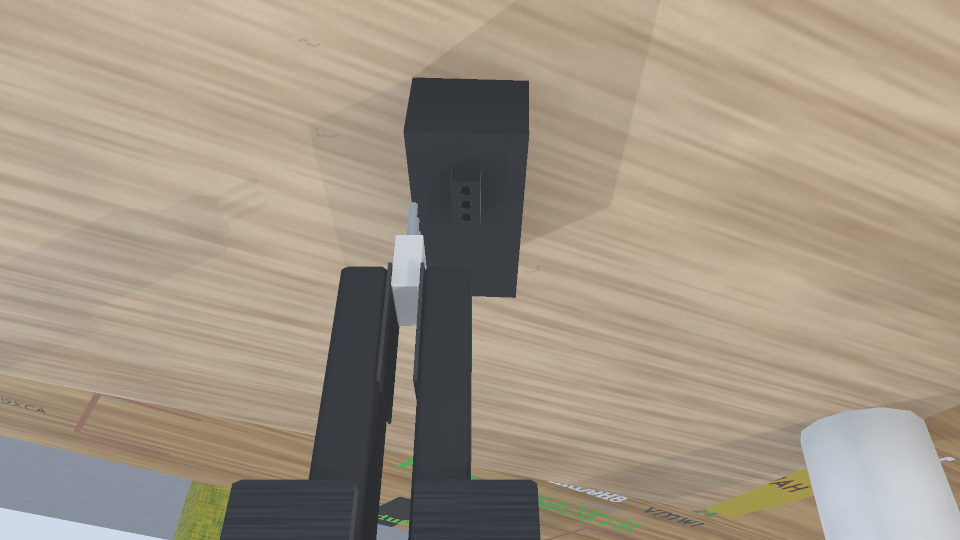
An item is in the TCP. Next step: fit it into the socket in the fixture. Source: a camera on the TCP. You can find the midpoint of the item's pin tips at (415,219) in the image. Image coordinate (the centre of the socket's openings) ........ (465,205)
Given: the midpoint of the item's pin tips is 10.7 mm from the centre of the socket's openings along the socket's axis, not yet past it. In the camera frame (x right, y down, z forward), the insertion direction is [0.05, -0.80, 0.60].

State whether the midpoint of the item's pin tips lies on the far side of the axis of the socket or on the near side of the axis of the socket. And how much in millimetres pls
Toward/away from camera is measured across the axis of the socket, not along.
4.7 mm to the near side

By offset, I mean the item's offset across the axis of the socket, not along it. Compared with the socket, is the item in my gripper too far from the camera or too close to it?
It's too close to the camera.

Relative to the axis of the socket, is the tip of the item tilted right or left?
left

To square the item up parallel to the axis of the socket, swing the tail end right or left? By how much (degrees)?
3 degrees left

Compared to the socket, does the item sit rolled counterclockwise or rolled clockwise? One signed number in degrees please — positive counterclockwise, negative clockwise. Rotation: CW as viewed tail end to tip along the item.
0

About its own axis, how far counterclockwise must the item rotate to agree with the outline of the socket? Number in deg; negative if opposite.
0

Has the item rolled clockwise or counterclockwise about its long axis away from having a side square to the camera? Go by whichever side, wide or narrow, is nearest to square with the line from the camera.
counterclockwise

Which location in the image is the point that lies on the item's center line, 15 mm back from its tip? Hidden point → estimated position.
(411,268)

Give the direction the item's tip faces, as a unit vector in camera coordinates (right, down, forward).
[0.00, -0.80, 0.60]

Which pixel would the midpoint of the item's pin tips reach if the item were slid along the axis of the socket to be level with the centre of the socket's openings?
(419,187)

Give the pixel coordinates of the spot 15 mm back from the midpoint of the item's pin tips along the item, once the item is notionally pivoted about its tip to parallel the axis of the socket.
(408,268)
